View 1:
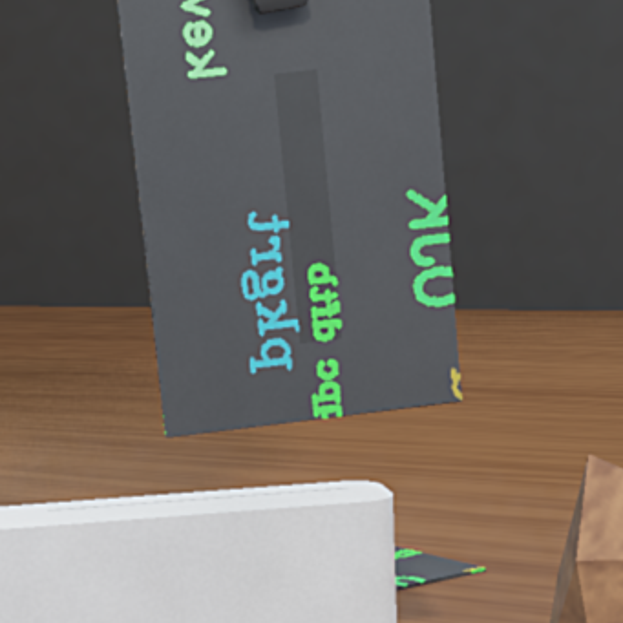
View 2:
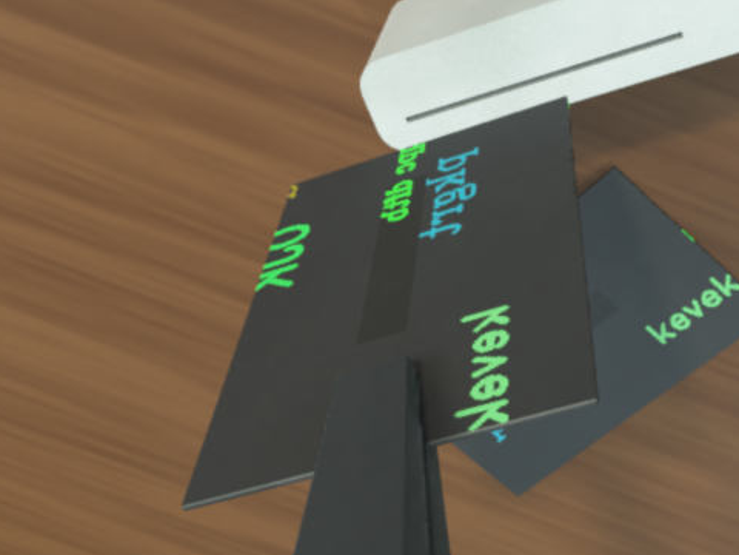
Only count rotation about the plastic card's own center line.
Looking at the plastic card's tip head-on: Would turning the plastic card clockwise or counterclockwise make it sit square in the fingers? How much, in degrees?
0.0 degrees
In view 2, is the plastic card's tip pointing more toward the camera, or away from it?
away
